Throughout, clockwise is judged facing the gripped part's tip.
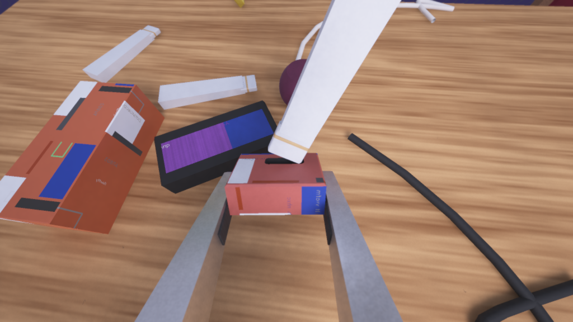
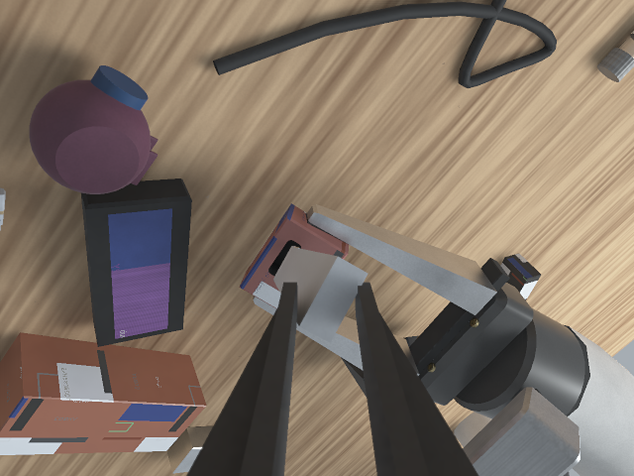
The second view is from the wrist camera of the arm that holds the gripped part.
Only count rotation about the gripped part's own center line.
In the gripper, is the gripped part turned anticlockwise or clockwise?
Anticlockwise
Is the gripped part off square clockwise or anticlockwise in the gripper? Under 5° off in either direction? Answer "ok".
Anticlockwise
